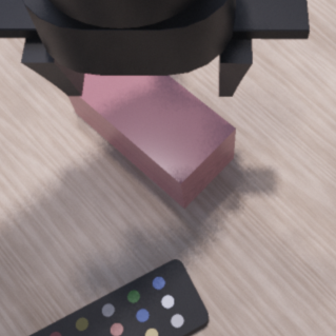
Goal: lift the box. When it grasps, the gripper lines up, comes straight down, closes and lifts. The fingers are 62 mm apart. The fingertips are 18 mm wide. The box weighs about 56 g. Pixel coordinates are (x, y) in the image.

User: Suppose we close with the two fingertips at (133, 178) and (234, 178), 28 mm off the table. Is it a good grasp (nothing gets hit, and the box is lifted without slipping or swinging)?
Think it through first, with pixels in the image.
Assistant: Way in: clear.
The fingers overlap it by 16 mm from their tips.
They meet a corner or a slope.
That's too steep for friction to hold.
Answer: No.
